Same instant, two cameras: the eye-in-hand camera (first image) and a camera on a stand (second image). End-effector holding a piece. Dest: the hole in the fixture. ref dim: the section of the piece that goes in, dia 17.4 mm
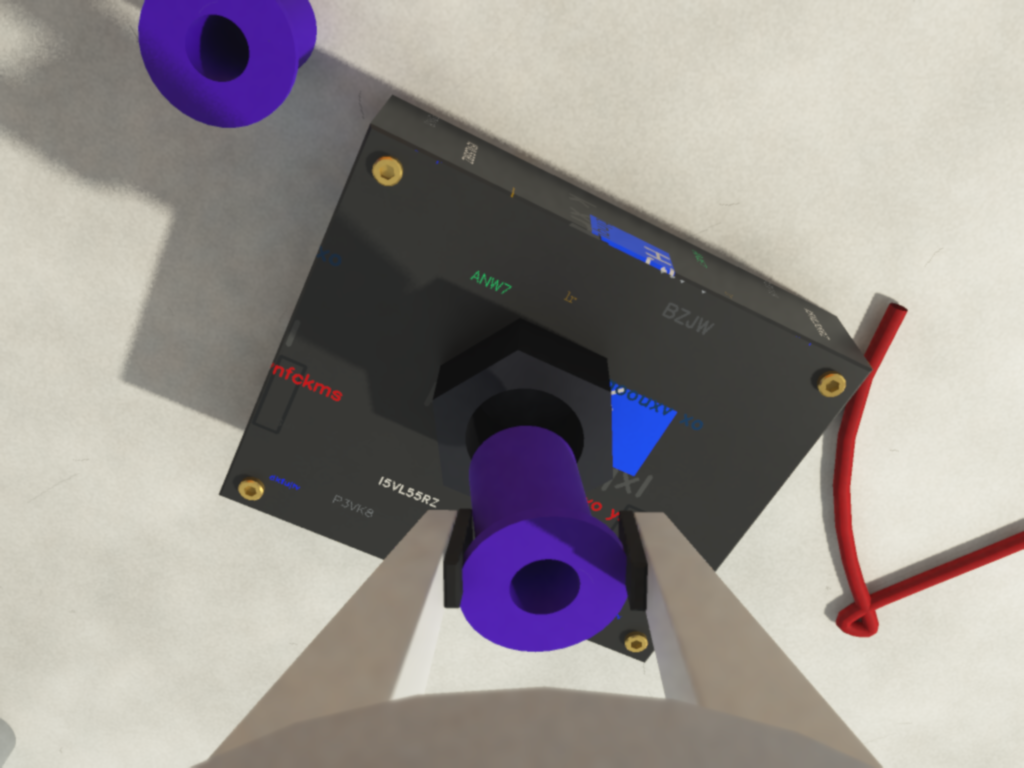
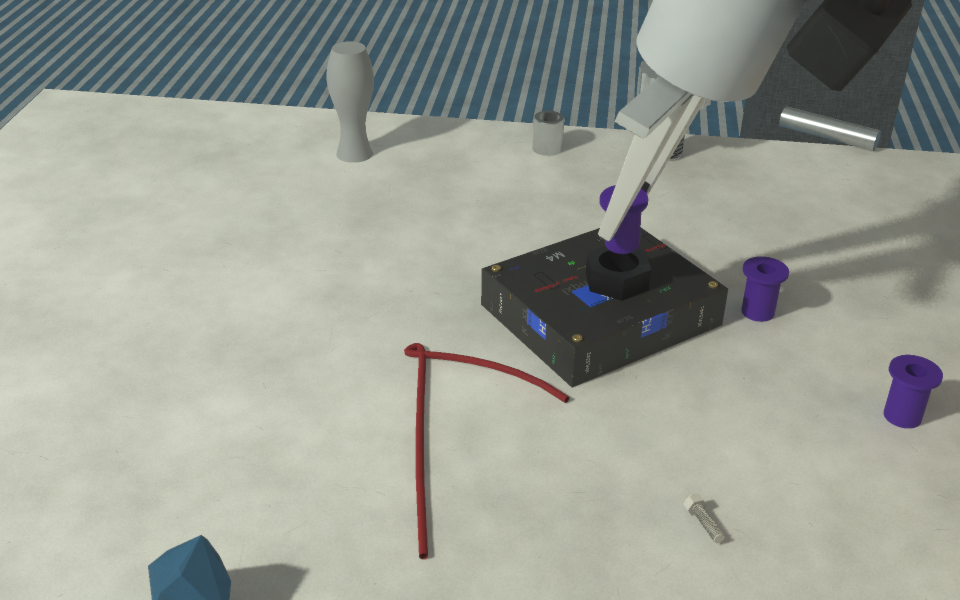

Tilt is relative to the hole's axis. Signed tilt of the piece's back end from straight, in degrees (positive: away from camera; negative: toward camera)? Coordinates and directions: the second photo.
-7°
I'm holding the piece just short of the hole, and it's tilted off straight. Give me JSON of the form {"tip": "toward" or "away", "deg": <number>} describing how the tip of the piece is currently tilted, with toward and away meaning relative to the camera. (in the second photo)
{"tip": "away", "deg": 7}
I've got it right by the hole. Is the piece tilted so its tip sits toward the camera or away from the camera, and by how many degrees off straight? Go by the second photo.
Tip away from the camera, 7°
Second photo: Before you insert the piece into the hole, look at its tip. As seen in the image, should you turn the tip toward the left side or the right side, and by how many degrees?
The left side, 3 degrees
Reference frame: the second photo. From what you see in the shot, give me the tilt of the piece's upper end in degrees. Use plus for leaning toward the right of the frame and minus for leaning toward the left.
-3°
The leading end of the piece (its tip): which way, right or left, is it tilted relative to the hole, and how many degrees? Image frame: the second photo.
Right, 3°
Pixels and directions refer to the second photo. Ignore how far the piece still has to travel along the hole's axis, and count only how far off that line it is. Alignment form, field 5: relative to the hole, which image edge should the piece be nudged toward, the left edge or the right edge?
Left edge
